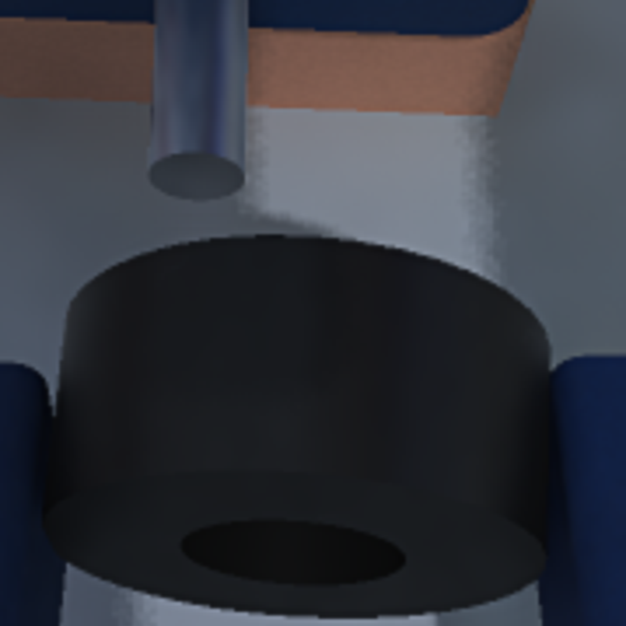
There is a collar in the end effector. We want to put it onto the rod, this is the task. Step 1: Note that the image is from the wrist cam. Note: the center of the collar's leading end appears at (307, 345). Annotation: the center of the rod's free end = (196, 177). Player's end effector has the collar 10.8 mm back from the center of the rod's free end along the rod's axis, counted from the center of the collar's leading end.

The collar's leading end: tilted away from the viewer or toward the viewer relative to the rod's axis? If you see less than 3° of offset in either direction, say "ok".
ok
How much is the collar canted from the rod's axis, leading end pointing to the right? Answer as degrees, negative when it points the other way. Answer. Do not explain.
3
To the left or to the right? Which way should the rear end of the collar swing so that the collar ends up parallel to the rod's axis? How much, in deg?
3° right
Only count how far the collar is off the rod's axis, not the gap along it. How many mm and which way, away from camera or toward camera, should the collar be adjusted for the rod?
6 mm toward the camera.
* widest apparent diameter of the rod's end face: 96 px
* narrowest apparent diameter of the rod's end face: 48 px
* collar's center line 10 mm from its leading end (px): (298, 472)
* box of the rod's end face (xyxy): [148, 152, 244, 200]
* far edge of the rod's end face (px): (197, 200)
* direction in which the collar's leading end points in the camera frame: [0.06, -0.95, 0.32]
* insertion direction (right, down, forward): [0.01, -0.95, 0.32]
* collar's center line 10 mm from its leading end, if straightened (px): (306, 472)
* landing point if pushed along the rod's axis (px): (308, 216)
